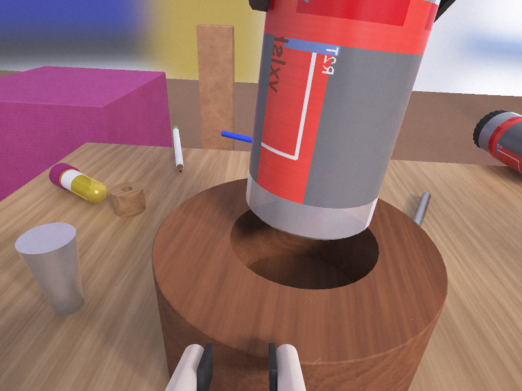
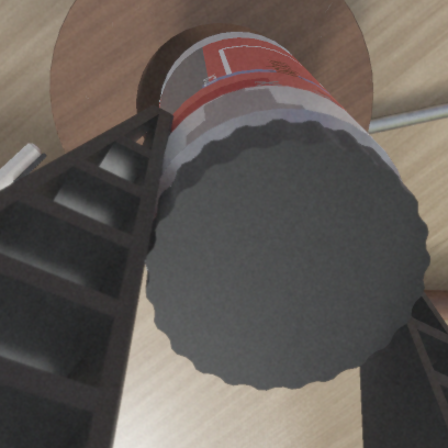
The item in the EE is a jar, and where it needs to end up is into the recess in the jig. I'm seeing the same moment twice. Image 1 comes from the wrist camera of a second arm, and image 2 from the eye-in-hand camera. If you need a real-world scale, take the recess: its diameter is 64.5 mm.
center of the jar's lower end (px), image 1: (307, 206)
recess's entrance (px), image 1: (303, 236)
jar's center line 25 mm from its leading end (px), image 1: (318, 153)
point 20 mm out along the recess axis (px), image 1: (308, 197)
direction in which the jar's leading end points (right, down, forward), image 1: [-0.12, 0.88, 0.47]
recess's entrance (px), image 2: (221, 109)
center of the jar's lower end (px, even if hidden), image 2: (236, 107)
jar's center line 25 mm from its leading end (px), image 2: (243, 128)
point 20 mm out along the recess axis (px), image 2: (221, 122)
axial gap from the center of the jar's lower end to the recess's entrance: 12 mm
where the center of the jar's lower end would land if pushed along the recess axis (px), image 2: (236, 100)
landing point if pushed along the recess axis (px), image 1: (304, 228)
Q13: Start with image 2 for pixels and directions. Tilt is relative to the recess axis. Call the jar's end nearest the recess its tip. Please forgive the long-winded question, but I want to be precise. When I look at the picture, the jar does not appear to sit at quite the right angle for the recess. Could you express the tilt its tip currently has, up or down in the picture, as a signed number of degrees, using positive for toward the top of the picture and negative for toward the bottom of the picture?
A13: +2°
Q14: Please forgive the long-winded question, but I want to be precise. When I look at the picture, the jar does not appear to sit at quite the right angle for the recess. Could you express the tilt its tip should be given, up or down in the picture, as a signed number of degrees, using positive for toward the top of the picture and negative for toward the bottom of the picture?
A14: -2°
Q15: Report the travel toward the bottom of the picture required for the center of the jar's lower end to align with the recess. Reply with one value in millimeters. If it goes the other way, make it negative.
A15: 3
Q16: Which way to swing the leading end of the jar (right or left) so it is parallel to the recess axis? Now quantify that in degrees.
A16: 4° right
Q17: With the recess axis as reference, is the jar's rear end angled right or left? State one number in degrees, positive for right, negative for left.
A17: 4
